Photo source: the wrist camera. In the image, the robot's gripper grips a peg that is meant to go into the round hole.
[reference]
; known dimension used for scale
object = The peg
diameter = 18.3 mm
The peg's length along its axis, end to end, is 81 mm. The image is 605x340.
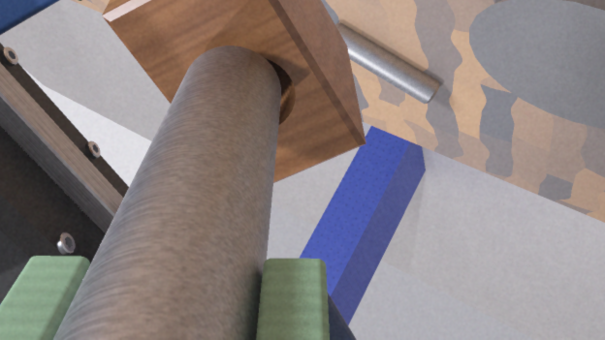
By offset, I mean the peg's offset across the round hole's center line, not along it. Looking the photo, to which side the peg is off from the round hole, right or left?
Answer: Left

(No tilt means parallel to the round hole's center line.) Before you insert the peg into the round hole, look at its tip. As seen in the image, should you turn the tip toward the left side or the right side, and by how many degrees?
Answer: The left side, 4 degrees

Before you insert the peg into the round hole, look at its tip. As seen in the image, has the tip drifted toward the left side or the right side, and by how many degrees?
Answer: The right side, 4 degrees

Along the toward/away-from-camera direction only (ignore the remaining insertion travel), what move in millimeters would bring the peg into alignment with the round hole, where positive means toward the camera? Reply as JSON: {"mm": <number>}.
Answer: {"mm": -3.3}

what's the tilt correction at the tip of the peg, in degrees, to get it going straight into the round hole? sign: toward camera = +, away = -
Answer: +11°

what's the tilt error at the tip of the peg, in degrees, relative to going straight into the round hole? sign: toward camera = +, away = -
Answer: -11°

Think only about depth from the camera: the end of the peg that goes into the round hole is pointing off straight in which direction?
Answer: Away from the camera
